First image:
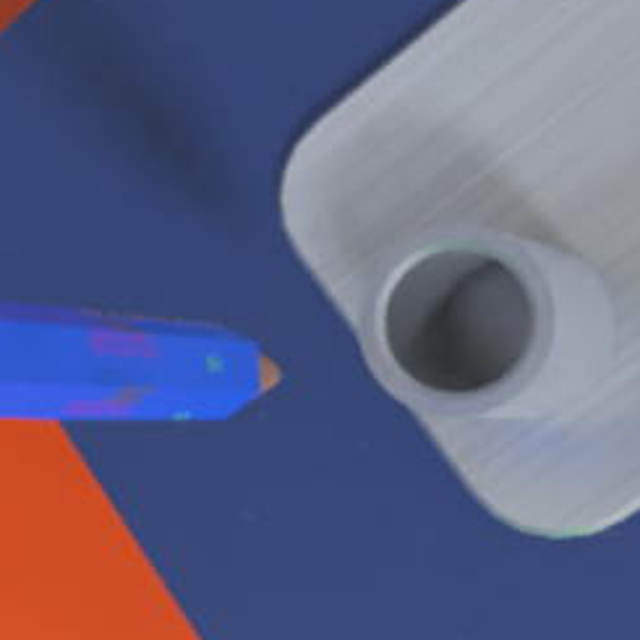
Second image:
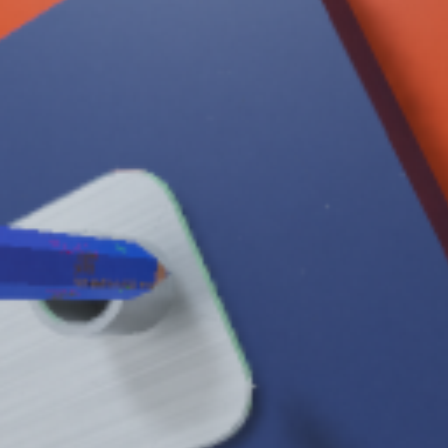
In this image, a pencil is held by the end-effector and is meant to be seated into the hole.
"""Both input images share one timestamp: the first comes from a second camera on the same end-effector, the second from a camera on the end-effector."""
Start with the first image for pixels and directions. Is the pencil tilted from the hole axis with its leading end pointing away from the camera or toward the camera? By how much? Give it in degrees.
0 deg

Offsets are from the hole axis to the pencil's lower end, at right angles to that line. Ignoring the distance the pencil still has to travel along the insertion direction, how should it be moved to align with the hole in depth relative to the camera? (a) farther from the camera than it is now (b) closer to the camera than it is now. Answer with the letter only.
b

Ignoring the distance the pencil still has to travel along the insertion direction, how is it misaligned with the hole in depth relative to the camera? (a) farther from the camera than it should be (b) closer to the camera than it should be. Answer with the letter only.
a
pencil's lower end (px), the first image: (280, 375)
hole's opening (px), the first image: (454, 320)
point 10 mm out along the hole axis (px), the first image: (423, 316)
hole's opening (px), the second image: (74, 283)
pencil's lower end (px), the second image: (167, 273)
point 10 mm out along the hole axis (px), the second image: (50, 282)
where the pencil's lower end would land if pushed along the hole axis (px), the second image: (171, 273)
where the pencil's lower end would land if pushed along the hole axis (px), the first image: (287, 375)
